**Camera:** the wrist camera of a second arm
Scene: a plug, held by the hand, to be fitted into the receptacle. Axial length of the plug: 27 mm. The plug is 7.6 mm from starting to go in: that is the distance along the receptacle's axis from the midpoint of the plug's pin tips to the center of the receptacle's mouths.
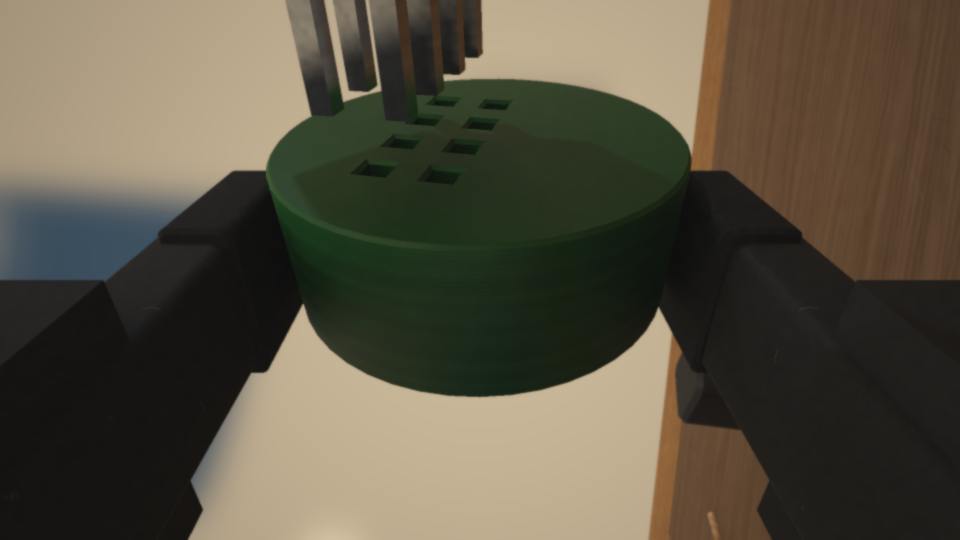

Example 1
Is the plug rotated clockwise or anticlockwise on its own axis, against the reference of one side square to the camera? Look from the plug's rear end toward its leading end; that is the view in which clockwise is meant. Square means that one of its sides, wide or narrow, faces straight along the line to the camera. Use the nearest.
Clockwise

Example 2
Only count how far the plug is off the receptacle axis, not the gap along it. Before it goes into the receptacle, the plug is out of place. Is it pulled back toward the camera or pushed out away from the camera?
Pulled back

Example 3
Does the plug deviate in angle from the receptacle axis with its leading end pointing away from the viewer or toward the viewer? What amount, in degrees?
0°

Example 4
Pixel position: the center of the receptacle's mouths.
(443,132)

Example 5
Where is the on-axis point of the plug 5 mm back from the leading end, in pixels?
(404,33)

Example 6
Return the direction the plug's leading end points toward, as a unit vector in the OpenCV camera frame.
[0.03, 0.81, 0.58]

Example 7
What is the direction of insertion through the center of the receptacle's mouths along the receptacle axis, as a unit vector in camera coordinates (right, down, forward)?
[0.03, 0.81, 0.59]

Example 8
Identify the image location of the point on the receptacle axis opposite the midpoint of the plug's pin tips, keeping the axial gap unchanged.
(438,71)

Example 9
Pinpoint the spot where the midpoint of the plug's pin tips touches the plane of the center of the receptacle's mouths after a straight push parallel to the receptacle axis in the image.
(416,142)

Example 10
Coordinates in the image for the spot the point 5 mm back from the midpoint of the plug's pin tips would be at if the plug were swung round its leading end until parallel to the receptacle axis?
(405,33)
